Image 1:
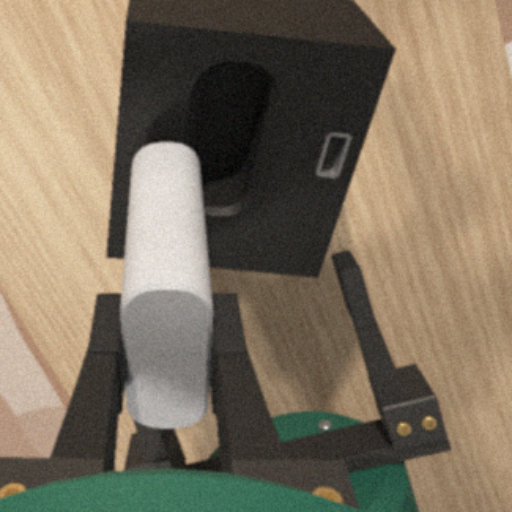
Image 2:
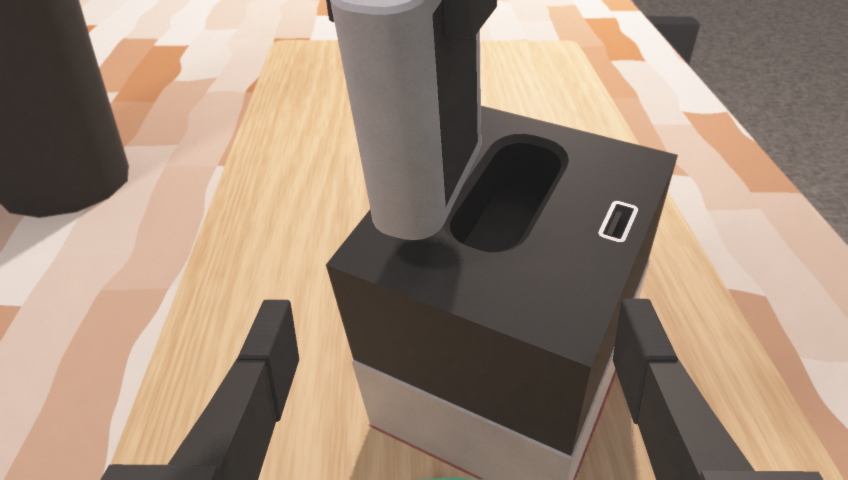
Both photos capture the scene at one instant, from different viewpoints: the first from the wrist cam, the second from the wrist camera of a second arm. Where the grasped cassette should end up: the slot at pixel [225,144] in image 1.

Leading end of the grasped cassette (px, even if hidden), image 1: [166, 209]
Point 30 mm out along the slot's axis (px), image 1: [235, 200]
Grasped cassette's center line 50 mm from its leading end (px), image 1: [166, 331]
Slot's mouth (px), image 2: [507, 188]
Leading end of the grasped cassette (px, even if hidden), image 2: [429, 180]
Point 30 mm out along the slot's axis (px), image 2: [510, 100]
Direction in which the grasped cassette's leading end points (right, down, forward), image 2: [0.07, 0.67, 0.74]
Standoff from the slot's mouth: 11.4 mm
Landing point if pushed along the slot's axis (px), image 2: [432, 211]
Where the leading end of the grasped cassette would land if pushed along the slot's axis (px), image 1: [165, 188]
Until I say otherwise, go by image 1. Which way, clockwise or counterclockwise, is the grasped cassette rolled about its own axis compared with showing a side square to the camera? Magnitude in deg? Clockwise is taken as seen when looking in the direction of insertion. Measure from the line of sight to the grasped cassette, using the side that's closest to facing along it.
0.0°
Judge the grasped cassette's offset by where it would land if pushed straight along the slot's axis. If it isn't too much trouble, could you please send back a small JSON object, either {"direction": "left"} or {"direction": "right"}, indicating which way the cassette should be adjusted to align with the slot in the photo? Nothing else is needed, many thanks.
{"direction": "right"}
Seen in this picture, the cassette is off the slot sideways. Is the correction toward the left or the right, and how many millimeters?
Toward the right, 18.6 mm
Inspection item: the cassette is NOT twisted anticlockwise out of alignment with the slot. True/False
False
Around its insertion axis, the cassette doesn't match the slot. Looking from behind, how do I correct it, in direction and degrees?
Clockwise by 7.2°
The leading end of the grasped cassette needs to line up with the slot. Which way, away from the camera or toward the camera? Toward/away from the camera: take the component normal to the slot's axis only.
Toward
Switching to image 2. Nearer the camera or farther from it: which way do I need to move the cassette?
Farther from it.
